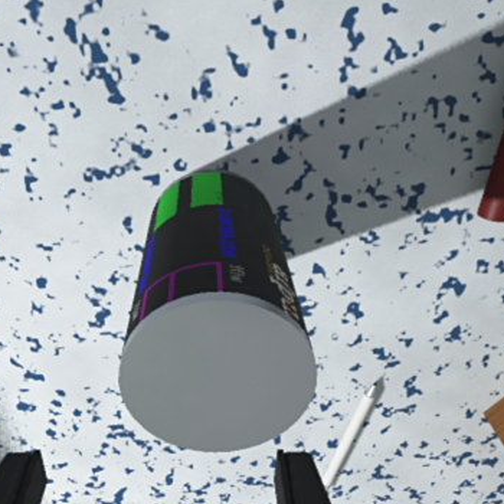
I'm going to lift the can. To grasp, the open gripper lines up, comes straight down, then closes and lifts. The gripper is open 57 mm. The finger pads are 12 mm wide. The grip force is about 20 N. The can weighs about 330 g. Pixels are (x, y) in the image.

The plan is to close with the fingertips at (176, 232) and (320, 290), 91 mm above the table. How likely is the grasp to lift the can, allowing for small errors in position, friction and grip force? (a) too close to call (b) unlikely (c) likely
b
